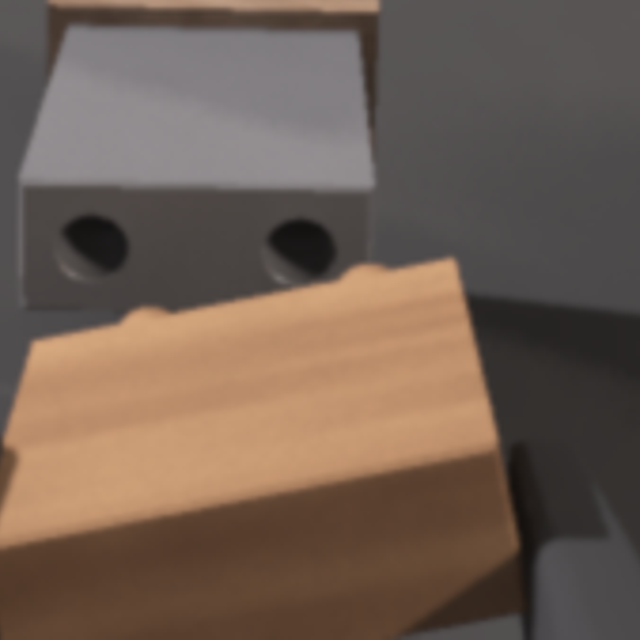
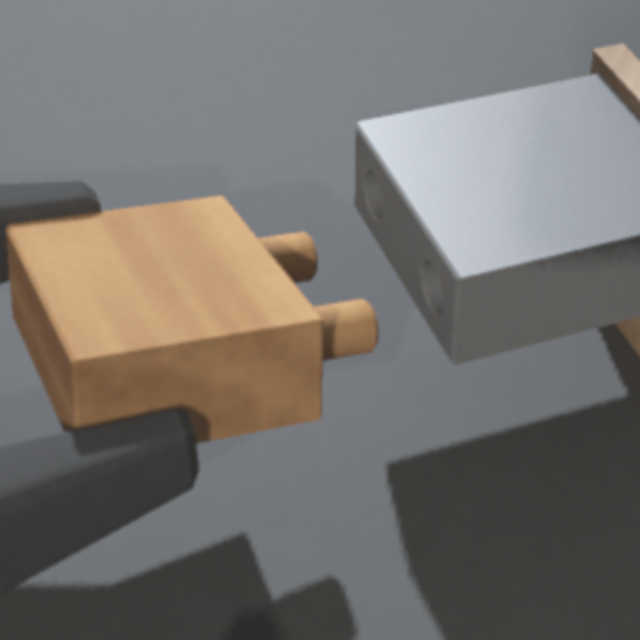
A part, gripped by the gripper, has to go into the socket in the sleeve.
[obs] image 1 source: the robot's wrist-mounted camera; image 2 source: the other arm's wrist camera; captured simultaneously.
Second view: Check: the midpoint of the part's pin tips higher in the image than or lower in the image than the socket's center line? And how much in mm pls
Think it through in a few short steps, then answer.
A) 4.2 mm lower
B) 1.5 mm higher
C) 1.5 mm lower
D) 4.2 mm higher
Leading end at (339,289), socket at (401,239)
Gap along the axis ≈ 10.5 mm
Pushed straight in, it lands at (420,269)
Its miss has a component of 33.7 px toward the bottom of the picture
Scale that way ≈ 8.12 px/mm
Offset = 33.7 / 8.12 = 4.2 mm
Final answer: A
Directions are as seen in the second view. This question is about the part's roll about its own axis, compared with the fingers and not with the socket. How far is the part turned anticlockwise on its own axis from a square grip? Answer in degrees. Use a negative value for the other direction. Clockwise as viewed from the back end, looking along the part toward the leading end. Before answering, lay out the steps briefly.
Across its leading end, its midline runs from (339,311) to (340,266)
Square in the fingers, that would run from (337,308) to (342,269)
So it's rolled about 13° anticlockwise
Final answer: 13
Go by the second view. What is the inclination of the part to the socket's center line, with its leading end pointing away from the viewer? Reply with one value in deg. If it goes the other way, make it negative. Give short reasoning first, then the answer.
If it were straight, the part would be seen about 74° from end-on
It's seen about 71° from end-on
Its back end leans 74 - 71 = 3° toward the viewer, so its leading end points away from the viewer
Final answer: 3
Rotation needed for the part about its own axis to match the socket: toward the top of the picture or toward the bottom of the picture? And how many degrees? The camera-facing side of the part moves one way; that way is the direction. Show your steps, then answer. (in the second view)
Across its leading end, its midline runs from (339,311) to (340,266)
Matched to the socket, that would run from (337,308) to (342,269)
So it's rolled about 13° toward the top of the picture
Final answer: Down, 13 deg
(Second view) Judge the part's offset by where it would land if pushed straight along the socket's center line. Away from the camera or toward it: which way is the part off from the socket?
toward
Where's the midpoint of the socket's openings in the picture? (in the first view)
(195,250)
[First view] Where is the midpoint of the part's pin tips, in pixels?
(260,316)
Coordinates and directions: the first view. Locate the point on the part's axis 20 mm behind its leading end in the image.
(257,446)
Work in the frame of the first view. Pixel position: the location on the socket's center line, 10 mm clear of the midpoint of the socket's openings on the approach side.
(189,311)
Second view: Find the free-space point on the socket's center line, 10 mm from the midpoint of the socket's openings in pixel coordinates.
(325,257)
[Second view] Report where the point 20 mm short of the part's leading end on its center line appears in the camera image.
(176,315)
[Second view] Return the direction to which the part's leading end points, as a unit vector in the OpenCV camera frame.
[0.90, -0.13, 0.41]
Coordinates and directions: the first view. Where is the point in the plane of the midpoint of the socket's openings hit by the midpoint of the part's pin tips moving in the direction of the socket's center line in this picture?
(261,251)
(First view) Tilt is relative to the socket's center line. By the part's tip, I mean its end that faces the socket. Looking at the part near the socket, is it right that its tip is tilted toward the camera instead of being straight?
No
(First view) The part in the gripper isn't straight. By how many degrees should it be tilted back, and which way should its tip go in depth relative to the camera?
6°, tip toward the camera
